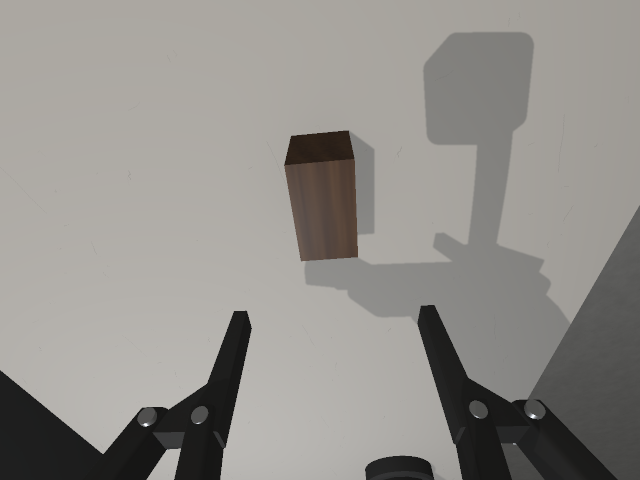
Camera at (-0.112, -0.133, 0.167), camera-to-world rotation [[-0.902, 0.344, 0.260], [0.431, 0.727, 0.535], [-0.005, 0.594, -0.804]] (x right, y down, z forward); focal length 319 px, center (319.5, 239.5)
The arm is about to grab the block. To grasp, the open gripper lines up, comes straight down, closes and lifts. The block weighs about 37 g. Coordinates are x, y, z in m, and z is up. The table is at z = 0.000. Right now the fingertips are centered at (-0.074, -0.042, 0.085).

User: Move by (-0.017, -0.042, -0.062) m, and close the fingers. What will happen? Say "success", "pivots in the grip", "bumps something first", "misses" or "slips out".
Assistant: success
